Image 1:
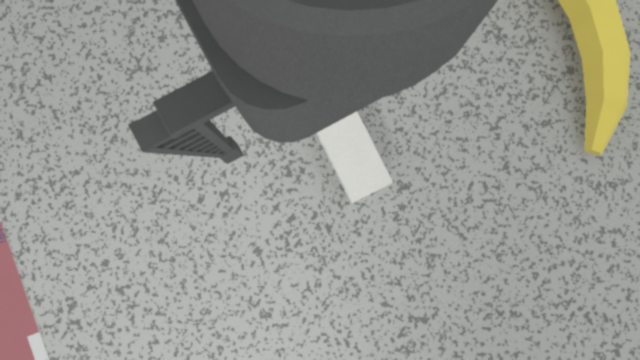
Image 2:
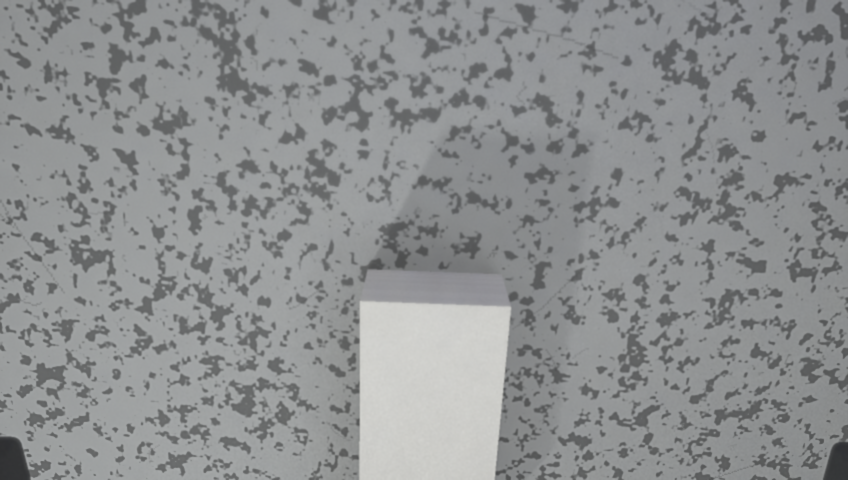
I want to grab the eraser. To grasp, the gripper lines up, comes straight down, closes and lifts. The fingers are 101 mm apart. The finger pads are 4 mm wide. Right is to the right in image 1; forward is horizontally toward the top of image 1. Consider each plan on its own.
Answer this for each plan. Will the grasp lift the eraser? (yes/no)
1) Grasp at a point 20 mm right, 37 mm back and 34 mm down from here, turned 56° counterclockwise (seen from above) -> no
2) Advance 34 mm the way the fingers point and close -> yes
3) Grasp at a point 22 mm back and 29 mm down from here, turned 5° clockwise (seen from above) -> yes
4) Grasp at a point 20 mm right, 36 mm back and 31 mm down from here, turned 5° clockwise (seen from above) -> yes
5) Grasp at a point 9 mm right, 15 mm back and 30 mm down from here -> yes
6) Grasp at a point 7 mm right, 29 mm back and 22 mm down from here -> no
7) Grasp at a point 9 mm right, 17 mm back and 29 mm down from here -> yes
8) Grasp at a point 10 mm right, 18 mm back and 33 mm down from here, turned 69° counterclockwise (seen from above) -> yes
